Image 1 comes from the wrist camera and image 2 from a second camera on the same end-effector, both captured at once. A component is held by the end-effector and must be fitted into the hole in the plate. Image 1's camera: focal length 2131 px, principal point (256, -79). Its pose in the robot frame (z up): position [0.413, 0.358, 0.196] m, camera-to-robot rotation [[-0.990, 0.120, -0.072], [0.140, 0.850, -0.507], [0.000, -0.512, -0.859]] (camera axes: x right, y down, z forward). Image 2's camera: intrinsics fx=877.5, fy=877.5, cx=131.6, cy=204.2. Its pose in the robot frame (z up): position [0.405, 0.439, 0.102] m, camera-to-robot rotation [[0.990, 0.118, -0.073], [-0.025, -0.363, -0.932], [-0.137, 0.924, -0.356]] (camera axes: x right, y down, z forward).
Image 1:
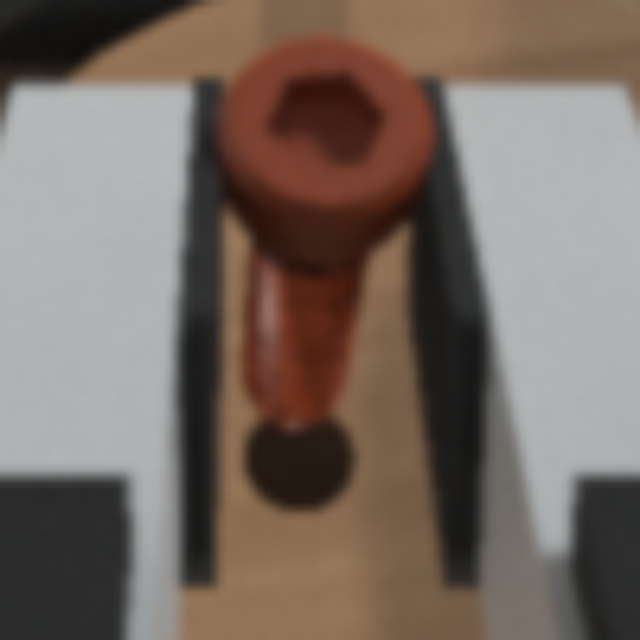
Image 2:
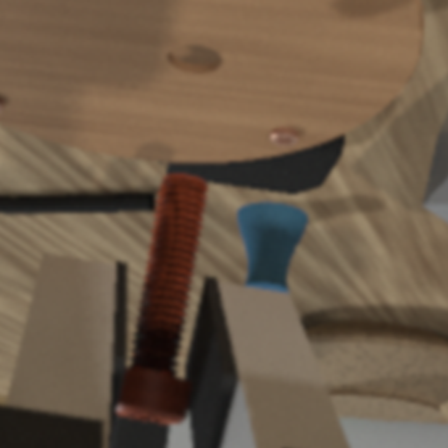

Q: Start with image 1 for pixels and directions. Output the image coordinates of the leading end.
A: (293, 376)
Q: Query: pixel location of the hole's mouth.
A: (299, 455)
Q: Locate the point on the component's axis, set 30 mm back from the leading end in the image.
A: (318, 181)
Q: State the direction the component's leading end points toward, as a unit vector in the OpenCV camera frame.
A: [-0.04, 0.57, 0.82]
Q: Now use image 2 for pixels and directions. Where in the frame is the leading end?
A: (185, 182)
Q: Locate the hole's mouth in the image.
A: (195, 59)
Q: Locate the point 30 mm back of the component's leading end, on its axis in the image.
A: (153, 367)
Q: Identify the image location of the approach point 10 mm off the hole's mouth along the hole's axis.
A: (188, 110)
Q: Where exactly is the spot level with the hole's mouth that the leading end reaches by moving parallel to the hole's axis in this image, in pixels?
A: (201, 56)
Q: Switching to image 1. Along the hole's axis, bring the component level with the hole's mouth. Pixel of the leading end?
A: (289, 470)
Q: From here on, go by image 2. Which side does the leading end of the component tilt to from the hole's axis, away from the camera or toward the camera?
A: Toward
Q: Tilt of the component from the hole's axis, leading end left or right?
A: Right
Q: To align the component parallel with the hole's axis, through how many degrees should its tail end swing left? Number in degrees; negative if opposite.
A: -2.6
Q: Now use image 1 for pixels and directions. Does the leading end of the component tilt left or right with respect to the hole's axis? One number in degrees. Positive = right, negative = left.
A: -1.9
